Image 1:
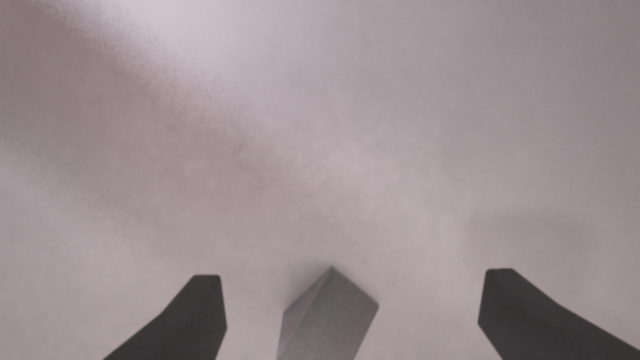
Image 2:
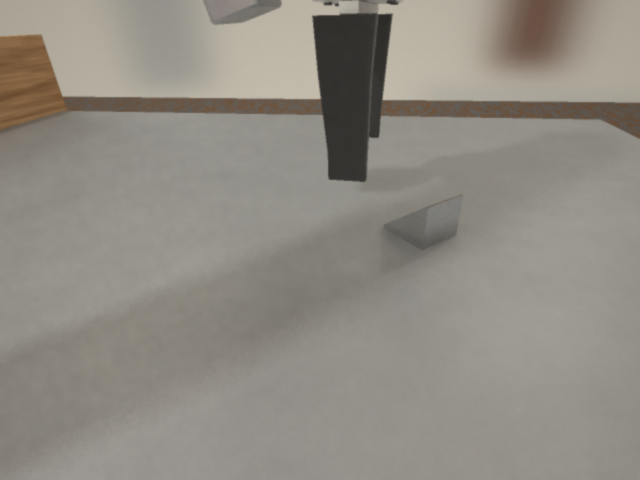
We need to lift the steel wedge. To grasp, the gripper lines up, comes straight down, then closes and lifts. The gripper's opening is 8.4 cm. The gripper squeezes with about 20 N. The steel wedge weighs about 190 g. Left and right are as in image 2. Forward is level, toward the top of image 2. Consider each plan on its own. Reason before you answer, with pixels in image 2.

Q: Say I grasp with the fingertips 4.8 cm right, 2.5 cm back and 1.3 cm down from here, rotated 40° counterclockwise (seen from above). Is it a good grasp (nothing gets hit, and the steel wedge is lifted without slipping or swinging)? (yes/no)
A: Open fingertips: (393, 164) and (483, 206)
Their height above the table: 4.2 cm
Way in: clear.
Between the pads: nothing. They close 1.0 cm short of it.
Answer: no

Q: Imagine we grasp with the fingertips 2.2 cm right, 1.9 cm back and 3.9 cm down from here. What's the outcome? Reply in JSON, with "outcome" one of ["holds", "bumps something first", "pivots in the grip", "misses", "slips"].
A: Open fingertips: (385, 245) and (392, 192)
Their height above the table: 1.6 cm
Way in: clear.
The fingers overlap it by 0.4 cm from their tips.
They meet a corner or a slope.
That's too steep for friction to hold.
Answer: {"outcome": "slips"}
